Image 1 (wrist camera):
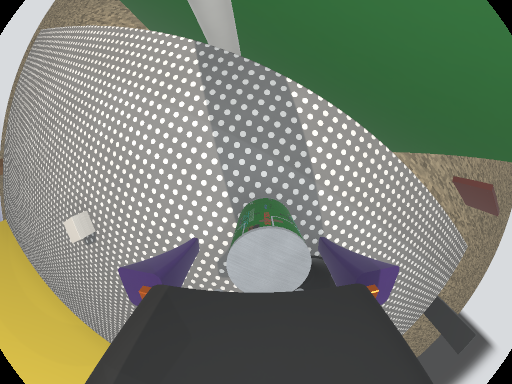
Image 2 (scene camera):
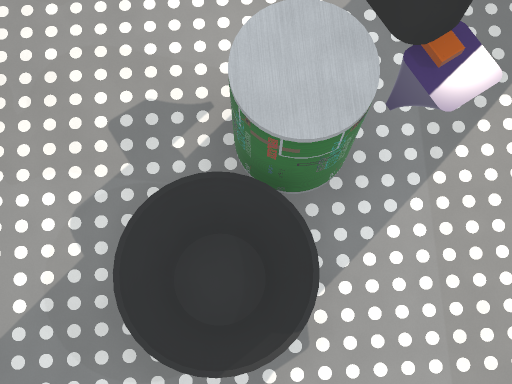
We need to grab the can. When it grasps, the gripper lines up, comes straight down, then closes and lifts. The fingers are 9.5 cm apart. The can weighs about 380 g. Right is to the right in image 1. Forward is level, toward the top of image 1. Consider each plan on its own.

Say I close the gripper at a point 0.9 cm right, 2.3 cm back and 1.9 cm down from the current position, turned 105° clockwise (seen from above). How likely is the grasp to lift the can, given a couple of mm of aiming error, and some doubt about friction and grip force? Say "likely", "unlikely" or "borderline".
likely

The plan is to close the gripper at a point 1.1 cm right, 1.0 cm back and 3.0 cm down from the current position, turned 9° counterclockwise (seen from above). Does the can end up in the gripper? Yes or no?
Yes

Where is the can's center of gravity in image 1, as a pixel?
(266, 240)

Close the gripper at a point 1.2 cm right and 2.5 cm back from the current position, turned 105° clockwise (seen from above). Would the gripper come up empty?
Yes

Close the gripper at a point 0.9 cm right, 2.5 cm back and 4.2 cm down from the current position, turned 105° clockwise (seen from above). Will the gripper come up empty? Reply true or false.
false

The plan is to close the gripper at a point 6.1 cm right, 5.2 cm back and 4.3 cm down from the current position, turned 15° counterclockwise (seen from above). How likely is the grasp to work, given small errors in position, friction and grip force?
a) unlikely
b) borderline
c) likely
a
